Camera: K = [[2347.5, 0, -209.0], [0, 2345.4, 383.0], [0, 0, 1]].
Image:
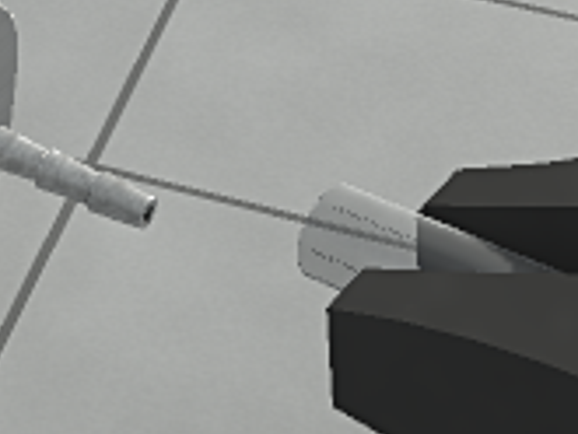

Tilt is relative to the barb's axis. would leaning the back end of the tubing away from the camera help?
yes

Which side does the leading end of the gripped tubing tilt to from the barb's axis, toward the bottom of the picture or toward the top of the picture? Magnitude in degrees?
Down, 0.2 degrees

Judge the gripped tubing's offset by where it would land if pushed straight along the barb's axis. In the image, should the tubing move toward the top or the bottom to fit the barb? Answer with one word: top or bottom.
bottom

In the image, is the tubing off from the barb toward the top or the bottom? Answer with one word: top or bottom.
top
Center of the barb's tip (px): [148, 214]
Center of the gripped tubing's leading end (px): [325, 230]
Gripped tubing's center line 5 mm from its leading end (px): [370, 249]
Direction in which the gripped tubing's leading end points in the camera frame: [-0.69, -0.39, 0.61]
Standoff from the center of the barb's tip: 17 mm
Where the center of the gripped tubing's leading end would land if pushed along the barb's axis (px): [167, 161]
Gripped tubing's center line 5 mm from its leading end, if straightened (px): [373, 250]
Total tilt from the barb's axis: 12.4 degrees
